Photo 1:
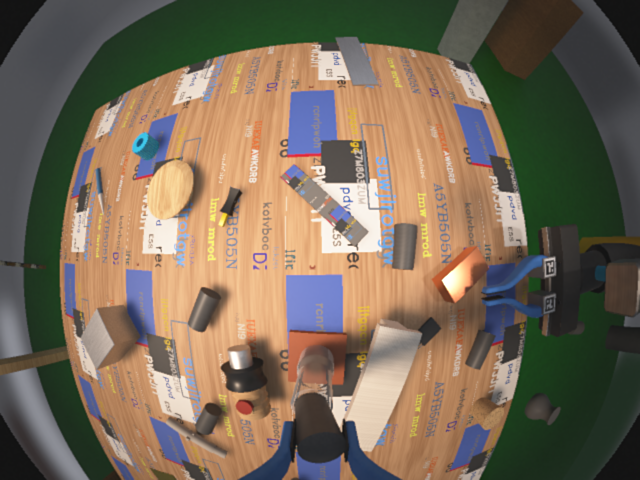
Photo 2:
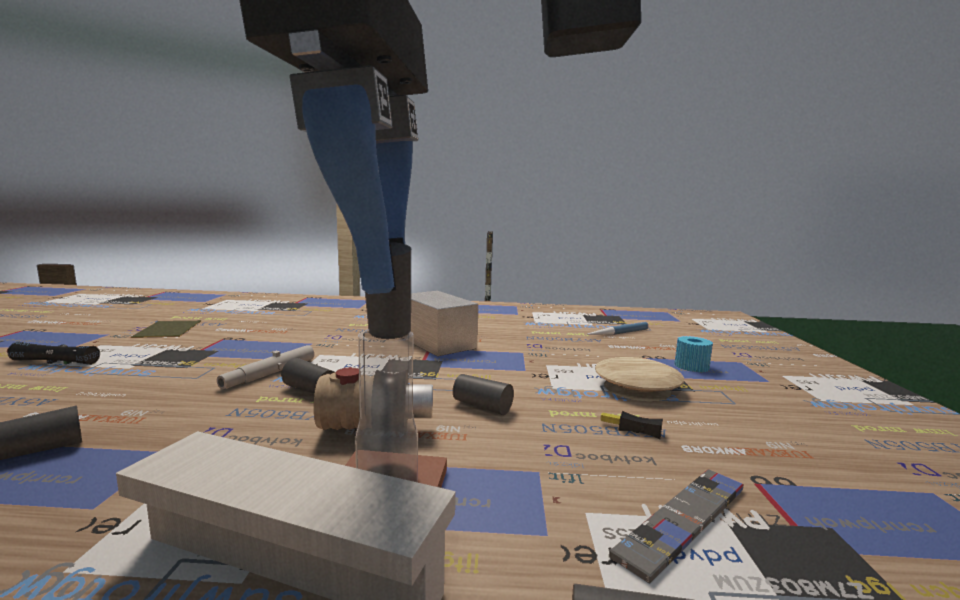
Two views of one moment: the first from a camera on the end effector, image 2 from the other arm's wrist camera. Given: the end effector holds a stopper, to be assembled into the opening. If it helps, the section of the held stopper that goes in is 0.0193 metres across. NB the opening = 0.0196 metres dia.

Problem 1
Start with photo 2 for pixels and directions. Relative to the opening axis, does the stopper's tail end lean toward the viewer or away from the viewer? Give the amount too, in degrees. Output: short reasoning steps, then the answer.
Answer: If it were straight, the stopper would be seen about 74° from end-on
It's seen about 64° from end-on
Its tail end leans 74 - 64 = 10° toward the viewer, so its leading end points away from the viewer
=> 10° toward
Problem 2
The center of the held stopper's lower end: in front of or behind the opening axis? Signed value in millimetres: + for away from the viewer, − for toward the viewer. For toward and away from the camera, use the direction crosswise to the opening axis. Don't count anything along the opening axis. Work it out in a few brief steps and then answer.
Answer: Photo 2: leading end at [389, 329], opening at [385, 333]
Photo 1: leading end at [311, 405], opening at [311, 406]
Let g be the gap along the axis, d the offset away from photo 2's camera, and s the offset to the right in photo 2
s ≈ 1.7 mm
In photo 2 it looks 1.7 mm out along the axis: 0.96 g + 0.28 d = 1.7
In photo 1 it looks -0.2 mm across the axis (right is positive): -0.94 d - 0.34 s = -0.2
Solving: g = 1.9 mm, d = -0.4 mm
=> -0.4
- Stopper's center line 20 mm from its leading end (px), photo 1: [316, 426]
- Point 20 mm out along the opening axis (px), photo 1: [309, 427]
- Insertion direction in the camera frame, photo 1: [0.02, 0.13, 0.99]
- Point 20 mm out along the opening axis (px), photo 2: [385, 288]
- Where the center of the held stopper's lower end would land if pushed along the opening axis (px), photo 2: [390, 333]
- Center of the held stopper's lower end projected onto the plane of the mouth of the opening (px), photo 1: [311, 403]
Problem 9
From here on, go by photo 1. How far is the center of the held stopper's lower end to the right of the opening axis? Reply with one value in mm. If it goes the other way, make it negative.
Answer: -0.2
